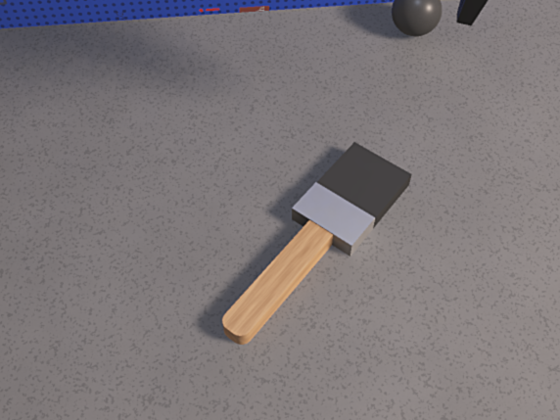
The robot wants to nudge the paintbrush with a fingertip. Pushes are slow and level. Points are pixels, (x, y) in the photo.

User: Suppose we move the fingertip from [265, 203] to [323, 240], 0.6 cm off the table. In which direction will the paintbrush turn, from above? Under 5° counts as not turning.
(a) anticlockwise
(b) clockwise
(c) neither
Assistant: a
